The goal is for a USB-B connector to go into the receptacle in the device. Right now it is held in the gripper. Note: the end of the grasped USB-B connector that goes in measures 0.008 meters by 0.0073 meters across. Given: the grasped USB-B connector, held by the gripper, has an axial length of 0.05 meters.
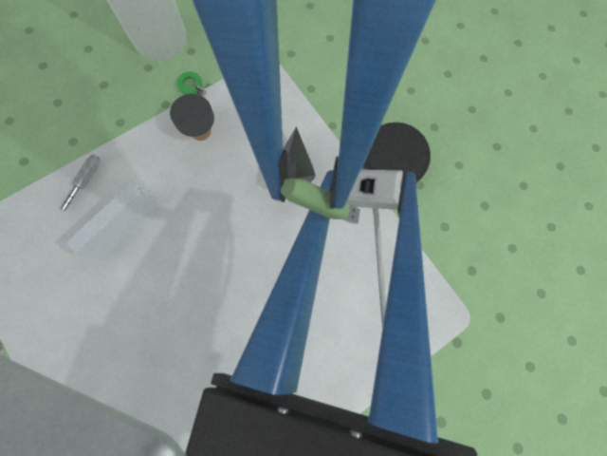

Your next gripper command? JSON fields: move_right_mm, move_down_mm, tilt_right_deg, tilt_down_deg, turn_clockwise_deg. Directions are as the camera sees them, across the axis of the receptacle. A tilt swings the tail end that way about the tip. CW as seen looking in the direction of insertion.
{"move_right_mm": 7.5, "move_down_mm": -17.2, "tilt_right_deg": 22, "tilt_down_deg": 5, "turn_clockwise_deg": 0}

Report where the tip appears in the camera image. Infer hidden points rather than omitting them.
(353, 216)

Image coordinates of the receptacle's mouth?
(367, 185)

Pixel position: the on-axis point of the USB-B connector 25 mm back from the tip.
(324, 203)

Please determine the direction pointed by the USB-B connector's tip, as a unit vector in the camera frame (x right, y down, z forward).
[0.67, 0.24, 0.70]

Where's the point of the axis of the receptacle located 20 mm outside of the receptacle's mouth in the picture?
(359, 173)

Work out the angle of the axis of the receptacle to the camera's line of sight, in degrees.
22

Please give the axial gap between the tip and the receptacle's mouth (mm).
2

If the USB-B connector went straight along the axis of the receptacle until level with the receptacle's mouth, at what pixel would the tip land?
(354, 217)
